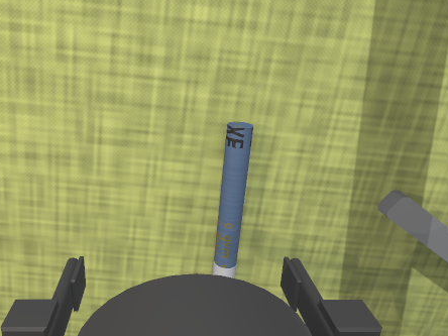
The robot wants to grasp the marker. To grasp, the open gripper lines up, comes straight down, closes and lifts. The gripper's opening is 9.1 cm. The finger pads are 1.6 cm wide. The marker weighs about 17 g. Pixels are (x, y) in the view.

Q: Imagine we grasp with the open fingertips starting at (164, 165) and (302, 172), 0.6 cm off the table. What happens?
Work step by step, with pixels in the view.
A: Way in: clear.
The fingers overlap it by 1.1 cm from their tips.
Width at the pads: 1.5 cm
Once gripped, the pads press on it head-on.
Weight: about 17 g
Center of mass: (229, 224), 4.0 cm horizontally from the middle of where it's gripped
The pads can hold that.
Answer: It's held firmly, and lifts cleanly.
